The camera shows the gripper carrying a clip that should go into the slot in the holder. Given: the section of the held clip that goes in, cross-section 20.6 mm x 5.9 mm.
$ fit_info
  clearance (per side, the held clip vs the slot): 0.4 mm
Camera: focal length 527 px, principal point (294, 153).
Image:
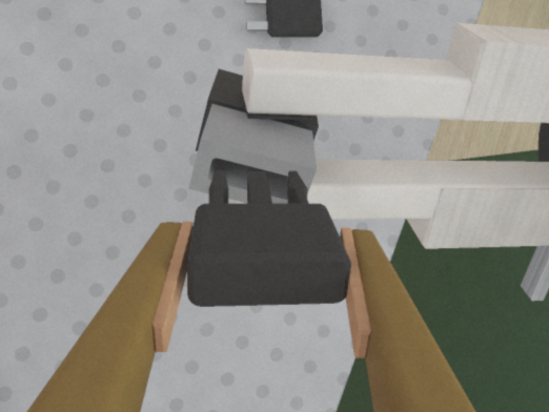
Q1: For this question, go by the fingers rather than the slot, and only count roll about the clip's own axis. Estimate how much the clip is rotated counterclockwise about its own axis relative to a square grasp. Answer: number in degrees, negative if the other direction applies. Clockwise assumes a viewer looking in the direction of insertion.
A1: 0
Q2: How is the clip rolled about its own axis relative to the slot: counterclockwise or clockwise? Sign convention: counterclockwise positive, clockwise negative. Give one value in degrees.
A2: 13
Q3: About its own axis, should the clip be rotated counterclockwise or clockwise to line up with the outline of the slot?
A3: clockwise
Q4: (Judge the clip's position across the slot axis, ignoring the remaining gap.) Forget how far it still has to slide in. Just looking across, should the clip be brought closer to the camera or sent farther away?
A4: farther away
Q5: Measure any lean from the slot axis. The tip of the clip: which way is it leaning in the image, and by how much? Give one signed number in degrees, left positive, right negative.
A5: 5°
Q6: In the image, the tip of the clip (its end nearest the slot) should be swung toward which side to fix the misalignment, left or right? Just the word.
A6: right
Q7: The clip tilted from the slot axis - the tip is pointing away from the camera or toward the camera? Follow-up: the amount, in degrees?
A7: away, 10°
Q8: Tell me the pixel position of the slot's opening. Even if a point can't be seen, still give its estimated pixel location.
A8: (252, 179)
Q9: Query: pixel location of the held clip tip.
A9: (256, 182)
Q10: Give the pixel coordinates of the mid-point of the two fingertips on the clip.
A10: (267, 235)
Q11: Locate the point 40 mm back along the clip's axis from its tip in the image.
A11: (269, 272)
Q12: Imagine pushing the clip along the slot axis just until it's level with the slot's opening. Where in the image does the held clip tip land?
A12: (258, 162)
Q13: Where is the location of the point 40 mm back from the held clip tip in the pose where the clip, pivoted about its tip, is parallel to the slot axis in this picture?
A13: (244, 309)
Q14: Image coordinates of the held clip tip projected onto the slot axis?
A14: (249, 200)
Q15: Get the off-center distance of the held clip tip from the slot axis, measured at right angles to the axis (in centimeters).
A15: 0.49 cm
